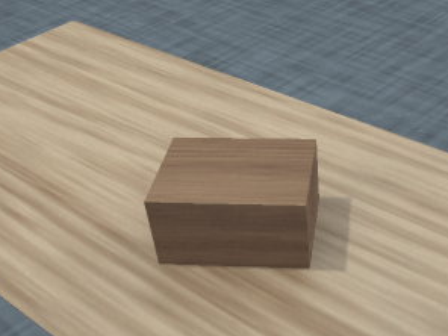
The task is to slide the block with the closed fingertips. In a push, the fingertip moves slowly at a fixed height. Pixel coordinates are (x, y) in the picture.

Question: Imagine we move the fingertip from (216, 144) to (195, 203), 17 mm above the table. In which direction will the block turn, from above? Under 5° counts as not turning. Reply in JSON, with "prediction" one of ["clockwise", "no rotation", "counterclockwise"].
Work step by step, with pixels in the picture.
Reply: In the picture, it goes mostly down.
The center of mass is at (238, 200).
The push's line passes left of the center of mass.
Pushing down, left of the center of mass, turns it counterclockwise.
Answer: {"prediction": "counterclockwise"}
